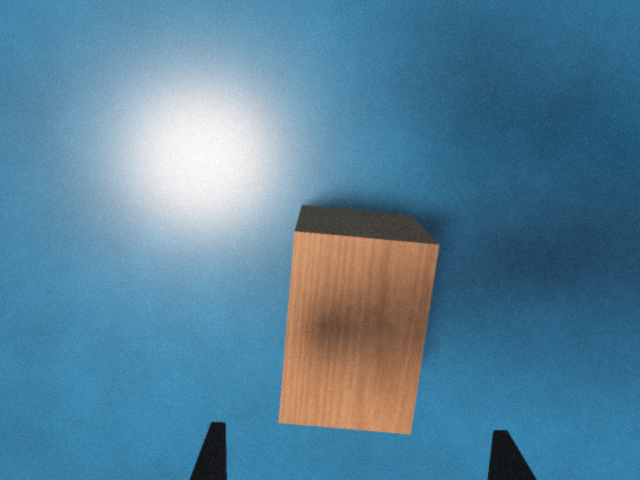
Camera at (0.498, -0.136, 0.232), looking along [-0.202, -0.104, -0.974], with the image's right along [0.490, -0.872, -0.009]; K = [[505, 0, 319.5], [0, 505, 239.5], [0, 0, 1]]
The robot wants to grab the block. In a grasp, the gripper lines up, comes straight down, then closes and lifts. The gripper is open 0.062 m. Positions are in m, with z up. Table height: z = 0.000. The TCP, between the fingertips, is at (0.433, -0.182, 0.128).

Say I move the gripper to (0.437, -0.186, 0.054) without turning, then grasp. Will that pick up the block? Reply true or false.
true

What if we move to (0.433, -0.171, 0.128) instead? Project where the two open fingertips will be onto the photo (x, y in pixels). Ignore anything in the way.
(187, 440) and (451, 447)

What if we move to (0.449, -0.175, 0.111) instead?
(243, 362) and (481, 368)

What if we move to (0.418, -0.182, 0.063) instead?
(240, 377) and (409, 382)
